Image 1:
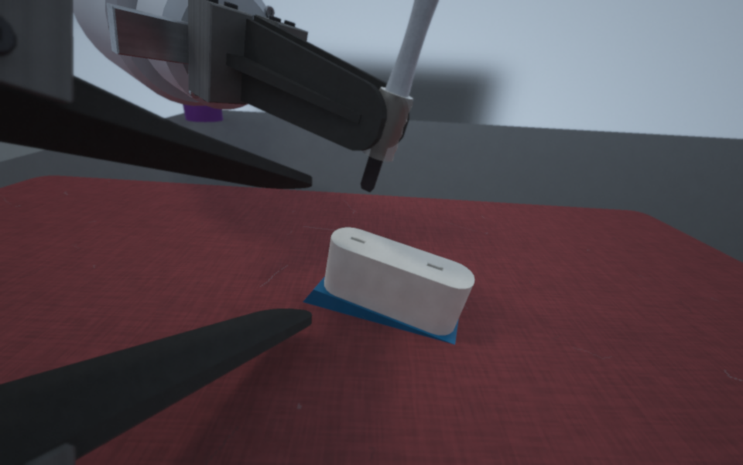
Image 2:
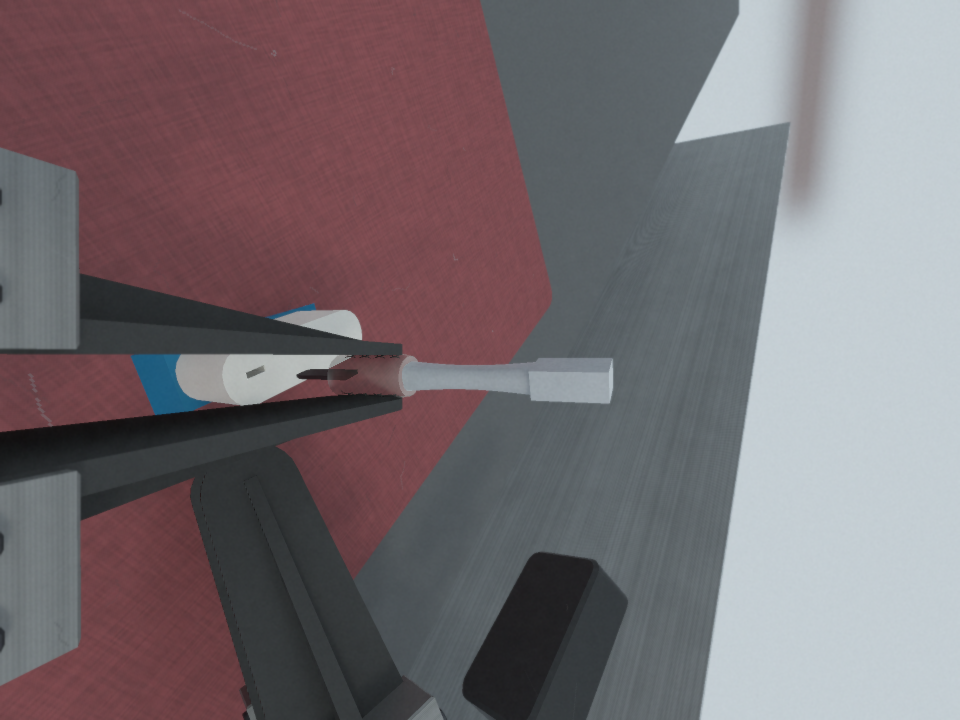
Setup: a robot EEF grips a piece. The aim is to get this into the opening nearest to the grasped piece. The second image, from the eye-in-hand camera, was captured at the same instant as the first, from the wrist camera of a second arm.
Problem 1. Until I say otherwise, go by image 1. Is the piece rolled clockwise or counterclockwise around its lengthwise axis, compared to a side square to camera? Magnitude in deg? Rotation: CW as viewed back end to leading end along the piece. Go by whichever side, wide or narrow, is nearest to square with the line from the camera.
Unclear from this view: probably between 38° clockwise and 4° clockwise. A closer look or another angle would help.
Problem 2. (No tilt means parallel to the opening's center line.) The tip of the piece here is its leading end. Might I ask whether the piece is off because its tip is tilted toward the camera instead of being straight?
No
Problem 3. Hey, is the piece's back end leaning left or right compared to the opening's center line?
Right
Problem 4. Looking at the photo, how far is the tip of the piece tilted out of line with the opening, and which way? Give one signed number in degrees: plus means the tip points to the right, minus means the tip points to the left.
-6°
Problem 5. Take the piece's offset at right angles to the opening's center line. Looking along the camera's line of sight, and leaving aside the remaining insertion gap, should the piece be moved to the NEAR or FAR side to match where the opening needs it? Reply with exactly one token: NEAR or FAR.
NEAR
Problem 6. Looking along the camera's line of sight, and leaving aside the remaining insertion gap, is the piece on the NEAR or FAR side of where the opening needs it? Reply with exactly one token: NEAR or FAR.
FAR
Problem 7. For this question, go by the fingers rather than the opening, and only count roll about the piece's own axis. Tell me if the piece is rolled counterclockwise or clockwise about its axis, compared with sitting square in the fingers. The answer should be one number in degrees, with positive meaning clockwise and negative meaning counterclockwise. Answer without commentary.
-18
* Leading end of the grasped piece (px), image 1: (365, 190)
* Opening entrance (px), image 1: (357, 239)
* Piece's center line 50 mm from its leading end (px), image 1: (413, 41)
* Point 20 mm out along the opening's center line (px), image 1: (366, 194)
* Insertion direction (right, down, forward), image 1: [-0.19, 0.86, 0.48]
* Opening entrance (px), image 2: (256, 372)
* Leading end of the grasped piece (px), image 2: (301, 373)
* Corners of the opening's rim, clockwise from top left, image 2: (246, 372), (263, 365), (265, 371), (248, 378)
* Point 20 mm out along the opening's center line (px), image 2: (301, 375)
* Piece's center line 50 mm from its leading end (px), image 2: (463, 377)
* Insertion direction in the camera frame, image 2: [-0.89, -0.03, 0.45]
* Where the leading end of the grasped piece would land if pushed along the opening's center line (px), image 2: (252, 370)
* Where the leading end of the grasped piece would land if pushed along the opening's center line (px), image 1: (356, 238)
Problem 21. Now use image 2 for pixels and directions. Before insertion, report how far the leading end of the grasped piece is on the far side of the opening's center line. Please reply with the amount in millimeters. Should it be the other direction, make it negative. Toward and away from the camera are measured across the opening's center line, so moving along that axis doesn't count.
-1.3
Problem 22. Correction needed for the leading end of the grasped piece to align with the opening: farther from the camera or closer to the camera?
Farther
